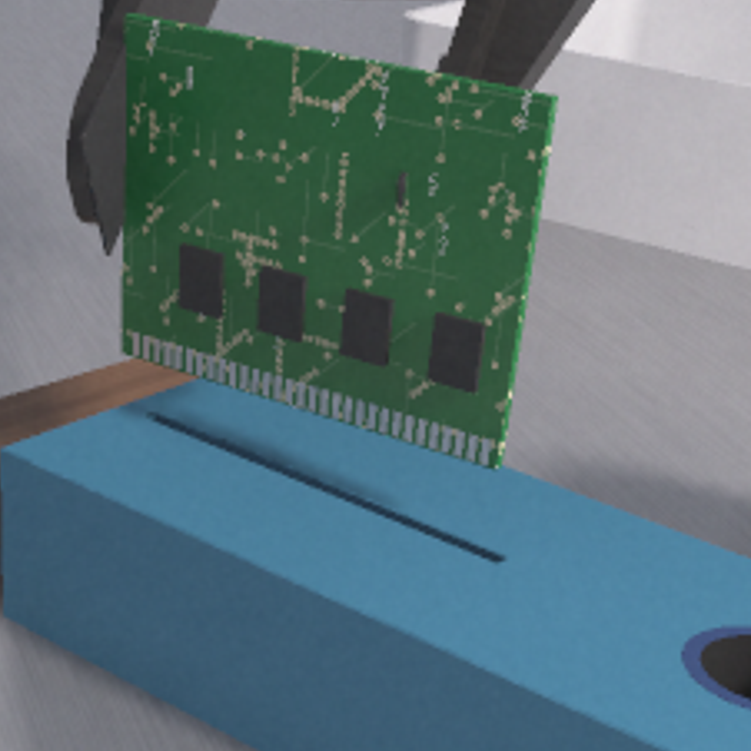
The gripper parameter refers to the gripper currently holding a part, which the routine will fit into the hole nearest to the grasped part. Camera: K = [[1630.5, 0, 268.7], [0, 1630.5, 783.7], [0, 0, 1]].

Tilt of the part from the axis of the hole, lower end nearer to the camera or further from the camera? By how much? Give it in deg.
nearer, 1 degree
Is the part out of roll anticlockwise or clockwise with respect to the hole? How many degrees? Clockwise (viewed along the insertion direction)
anticlockwise, 5 degrees
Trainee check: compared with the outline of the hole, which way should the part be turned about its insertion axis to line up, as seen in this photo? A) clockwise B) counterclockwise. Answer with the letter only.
A
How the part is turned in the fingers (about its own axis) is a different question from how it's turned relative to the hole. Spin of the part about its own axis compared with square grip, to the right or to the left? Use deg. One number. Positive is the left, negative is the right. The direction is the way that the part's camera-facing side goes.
+18
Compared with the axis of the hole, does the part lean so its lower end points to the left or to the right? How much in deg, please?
right, 1 degree
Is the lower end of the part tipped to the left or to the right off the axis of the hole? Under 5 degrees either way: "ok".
ok
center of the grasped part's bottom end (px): (300, 407)
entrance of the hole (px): (313, 481)
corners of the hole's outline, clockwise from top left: (144, 416), (156, 412), (505, 556), (495, 562)
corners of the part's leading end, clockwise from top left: (127, 355), (133, 352), (493, 465), (488, 468)
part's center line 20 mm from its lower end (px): (310, 268)
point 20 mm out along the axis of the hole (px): (326, 349)
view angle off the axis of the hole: 66 degrees
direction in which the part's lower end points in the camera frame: [-0.06, 0.83, 0.56]
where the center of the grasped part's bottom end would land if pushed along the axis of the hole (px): (294, 471)
